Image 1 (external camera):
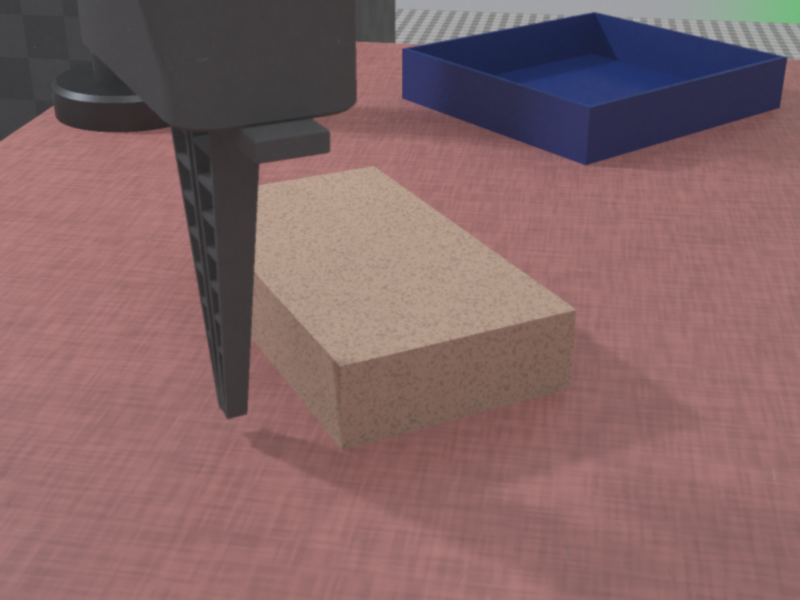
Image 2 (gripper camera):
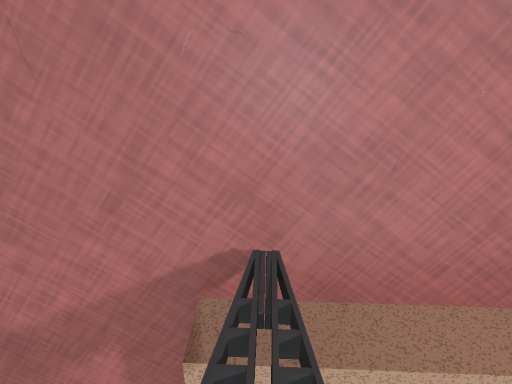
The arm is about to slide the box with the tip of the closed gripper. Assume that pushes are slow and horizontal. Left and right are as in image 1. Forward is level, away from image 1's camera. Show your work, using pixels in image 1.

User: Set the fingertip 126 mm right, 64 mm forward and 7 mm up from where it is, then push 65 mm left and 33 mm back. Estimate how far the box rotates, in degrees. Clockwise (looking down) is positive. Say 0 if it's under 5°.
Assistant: Center of mass: [360, 284]
Path: [597, 302] to [421, 345]
Looking along the push, its line passes 51 mm left of the center of mass.
Pushing on the left turns it clockwise.
Answer: 24
